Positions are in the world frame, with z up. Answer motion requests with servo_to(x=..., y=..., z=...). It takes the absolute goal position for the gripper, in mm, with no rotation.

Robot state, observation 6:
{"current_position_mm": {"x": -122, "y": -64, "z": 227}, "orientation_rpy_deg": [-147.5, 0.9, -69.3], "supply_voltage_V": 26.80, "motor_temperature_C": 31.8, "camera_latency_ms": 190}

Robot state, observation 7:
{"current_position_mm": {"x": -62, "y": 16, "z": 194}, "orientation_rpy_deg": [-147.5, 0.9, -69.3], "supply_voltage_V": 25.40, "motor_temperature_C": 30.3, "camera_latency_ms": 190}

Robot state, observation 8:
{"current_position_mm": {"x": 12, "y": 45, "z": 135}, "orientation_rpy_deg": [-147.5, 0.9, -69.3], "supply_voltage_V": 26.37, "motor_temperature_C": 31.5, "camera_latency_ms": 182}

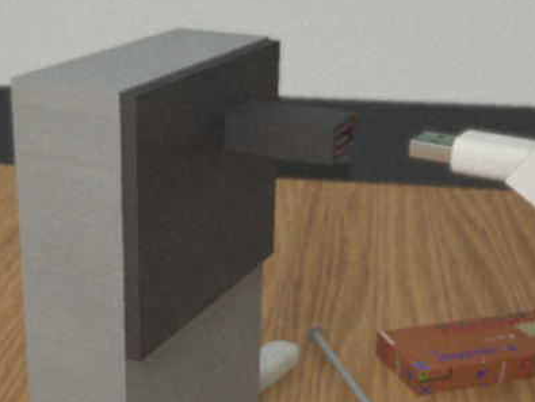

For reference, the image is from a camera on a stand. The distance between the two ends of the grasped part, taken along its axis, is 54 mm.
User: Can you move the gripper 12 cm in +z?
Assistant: servo_to(x=12, y=45, z=255)
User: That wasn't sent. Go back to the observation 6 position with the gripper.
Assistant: servo_to(x=-122, y=-64, z=227)
